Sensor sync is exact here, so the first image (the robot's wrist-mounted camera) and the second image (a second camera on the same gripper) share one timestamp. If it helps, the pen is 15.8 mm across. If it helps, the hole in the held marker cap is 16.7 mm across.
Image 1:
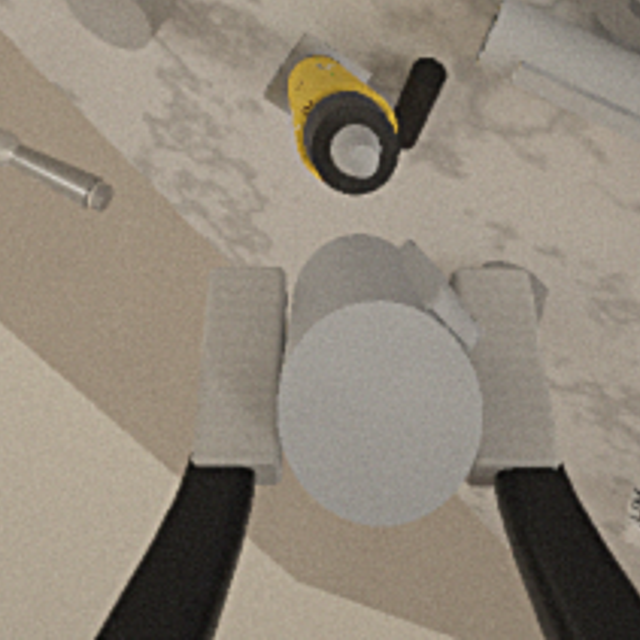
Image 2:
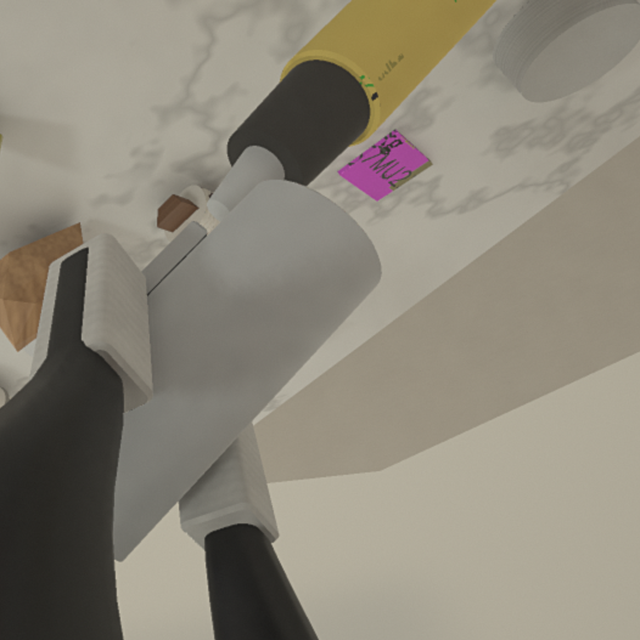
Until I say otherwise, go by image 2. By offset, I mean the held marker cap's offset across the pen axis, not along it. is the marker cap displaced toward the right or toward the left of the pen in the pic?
toward the right
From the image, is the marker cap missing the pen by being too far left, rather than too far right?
No
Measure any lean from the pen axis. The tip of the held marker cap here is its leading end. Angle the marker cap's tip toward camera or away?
away
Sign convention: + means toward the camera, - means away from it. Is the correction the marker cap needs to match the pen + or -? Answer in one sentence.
The correction is -.
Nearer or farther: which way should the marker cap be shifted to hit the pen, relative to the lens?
Farther
